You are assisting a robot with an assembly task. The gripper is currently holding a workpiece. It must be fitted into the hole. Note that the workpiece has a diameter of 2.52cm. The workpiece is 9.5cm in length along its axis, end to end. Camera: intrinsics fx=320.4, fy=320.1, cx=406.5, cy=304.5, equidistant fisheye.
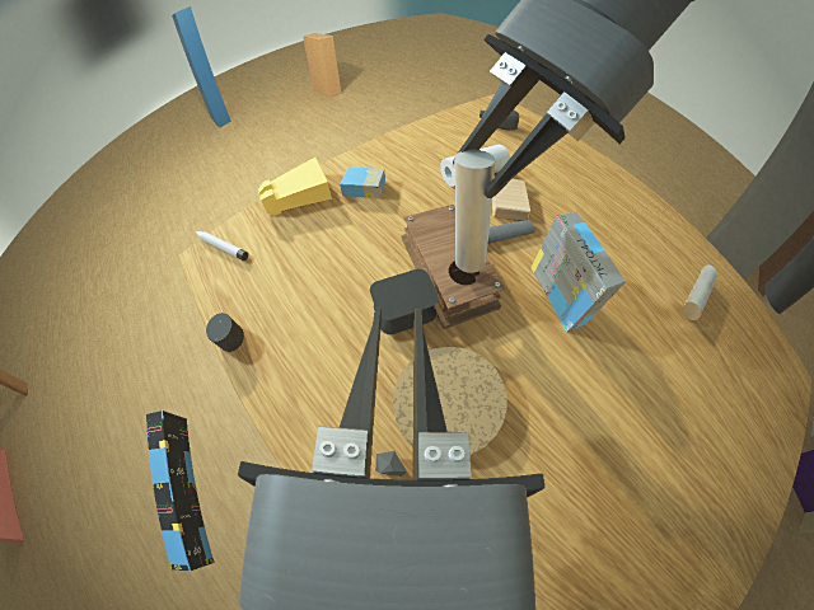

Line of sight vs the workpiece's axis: 43°
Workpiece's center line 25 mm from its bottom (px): [471, 239]

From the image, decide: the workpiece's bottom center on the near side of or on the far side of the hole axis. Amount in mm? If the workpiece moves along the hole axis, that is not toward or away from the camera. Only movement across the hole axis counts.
4 mm to the far side

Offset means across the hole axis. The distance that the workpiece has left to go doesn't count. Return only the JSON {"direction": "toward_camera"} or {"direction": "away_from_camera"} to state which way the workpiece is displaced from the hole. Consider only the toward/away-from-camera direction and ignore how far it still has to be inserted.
{"direction": "away_from_camera"}
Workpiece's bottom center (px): [470, 261]

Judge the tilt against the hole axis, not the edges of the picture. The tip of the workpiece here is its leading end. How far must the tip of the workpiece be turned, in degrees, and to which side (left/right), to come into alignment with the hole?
7 degrees, left

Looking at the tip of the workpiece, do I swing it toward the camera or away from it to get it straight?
Away
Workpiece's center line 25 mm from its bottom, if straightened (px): [475, 241]
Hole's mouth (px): [464, 271]

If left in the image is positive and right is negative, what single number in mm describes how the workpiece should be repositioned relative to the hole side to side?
+3 mm

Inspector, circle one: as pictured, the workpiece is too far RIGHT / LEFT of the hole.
Right
